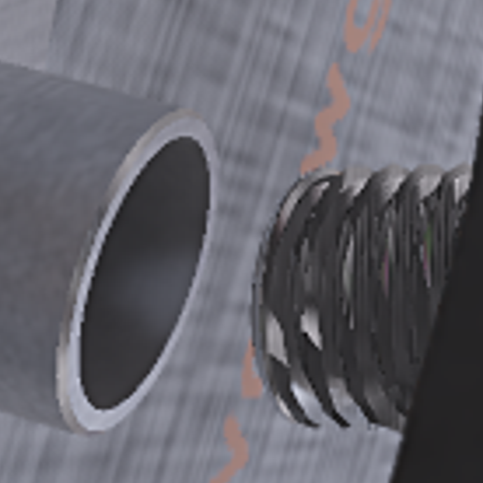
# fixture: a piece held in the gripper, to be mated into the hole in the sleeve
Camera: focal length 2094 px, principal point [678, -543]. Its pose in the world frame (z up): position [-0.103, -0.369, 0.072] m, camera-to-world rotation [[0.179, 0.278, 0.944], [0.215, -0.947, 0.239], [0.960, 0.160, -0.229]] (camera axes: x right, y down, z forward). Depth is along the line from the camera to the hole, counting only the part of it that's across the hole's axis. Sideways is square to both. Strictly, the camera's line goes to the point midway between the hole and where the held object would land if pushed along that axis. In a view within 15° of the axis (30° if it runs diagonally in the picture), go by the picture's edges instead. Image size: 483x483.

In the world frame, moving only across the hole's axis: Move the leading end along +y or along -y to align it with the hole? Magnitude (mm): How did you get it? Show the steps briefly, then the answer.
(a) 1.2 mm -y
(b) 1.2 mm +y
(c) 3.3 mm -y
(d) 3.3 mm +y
Move toward the bottom of the picture ≈ 1.0 mm, along [-0.18, -0.98, 0.00]
Move to the far side ≈ 1.3 mm, along [0.98, -0.18, 0.00]
y: 1.0 × -0.98 + 1.3 × -0.18 = -1.2 mm
Final answer: a

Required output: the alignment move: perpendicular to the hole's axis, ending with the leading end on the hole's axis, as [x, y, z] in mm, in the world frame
[1.1, -1.2, 0.0]

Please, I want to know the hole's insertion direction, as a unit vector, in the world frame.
[0.00, 0.00, -1.00]

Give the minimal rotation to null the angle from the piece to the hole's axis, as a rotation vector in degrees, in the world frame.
[14, 9, 0]

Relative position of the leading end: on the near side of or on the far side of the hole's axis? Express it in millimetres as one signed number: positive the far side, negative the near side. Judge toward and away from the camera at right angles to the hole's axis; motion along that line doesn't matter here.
-1.3

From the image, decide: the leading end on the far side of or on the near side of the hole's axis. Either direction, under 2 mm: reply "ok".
ok

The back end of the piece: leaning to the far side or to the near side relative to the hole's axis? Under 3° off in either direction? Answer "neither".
near side

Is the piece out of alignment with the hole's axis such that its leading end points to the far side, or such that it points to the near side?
far side

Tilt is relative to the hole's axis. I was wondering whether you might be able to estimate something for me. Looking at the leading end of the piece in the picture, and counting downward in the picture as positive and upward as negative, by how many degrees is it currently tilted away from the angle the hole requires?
+12°

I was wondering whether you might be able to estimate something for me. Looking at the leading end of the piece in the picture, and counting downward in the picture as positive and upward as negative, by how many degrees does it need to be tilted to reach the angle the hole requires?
-12°

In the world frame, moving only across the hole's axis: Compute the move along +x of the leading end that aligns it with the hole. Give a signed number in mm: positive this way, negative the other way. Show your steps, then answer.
Move toward the bottom of the picture ≈ 1.0 mm, along [-0.18, -0.98, 0.00]
Move to the far side ≈ 1.3 mm, along [0.98, -0.18, 0.00]
x: 1.0 × -0.18 + 1.3 × 0.98 = 1.1 mm
Final answer: 1.1

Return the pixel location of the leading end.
[309, 294]

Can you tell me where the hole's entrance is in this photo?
[148, 270]

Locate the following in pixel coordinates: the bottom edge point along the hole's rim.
[101, 410]

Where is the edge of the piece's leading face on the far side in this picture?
[364, 304]

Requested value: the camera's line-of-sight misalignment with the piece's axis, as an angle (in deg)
61°

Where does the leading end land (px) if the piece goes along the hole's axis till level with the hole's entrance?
[146, 249]

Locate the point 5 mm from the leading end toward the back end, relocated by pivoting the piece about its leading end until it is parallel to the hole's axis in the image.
[392, 317]
